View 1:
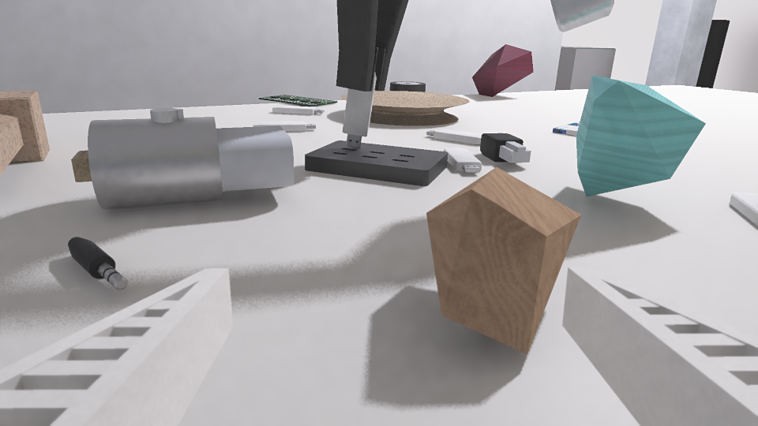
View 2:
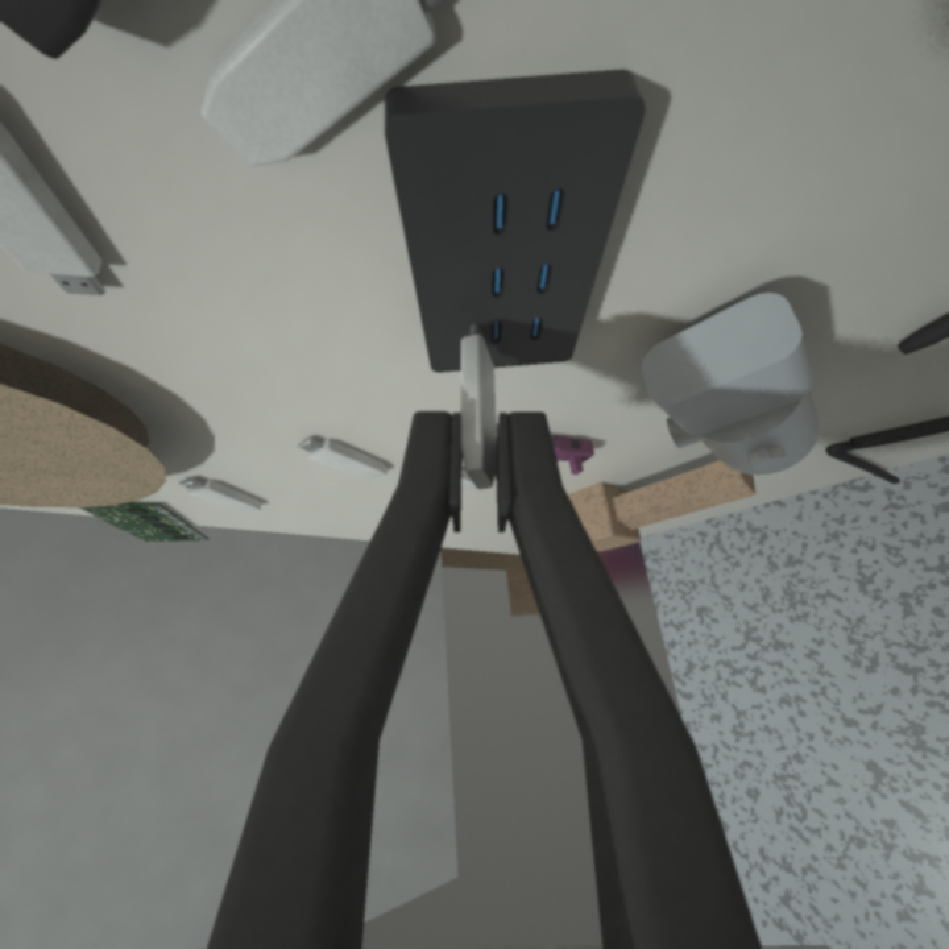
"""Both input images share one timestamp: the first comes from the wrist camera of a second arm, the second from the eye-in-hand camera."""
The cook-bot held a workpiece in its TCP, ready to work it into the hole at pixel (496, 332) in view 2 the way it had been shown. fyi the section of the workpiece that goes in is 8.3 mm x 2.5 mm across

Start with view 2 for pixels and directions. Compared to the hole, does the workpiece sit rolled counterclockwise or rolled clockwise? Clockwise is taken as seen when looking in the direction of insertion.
Counterclockwise

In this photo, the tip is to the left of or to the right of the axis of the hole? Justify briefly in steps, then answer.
Tip at (478, 335), hole at (496, 332)
Gap along the axis ≈ 0.6 mm
Pushed straight in, it lands at (478, 333)
Its miss has a component of 18.0 px left
Scale that way ≈ 3.67 px/mm
Offset = 18.0 / 3.67 = 4.9 mm
=> Left

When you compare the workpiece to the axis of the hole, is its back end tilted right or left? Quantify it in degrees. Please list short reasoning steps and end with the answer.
Tip at (478, 335)
30 mm back along its center line: (479, 425)
If it were straight, that would be at (489, 432)
The difference has a component of 8.5 px left
At about 4.15 px/mm, that's 8.5 / 4.15 = 2.0 mm
Its back end leans asin(2.0 / 30) = 4° that way, so its tip points right
=> Left, 4°

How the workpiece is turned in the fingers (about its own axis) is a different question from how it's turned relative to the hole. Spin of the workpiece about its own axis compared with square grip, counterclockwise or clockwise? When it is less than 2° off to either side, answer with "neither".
Counterclockwise

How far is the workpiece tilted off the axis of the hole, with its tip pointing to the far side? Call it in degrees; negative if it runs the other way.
+7

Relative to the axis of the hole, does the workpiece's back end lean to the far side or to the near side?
Near side
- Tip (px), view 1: (353, 146)
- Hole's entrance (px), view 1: (348, 149)
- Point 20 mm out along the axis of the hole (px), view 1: (348, 112)
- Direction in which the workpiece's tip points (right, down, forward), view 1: [-0.16, 0.94, 0.31]
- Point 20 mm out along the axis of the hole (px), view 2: (504, 394)
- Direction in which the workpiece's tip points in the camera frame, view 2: [0.00, -0.88, 0.48]
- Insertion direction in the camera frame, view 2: [-0.08, -0.92, 0.38]
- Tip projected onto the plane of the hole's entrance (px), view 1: (353, 147)
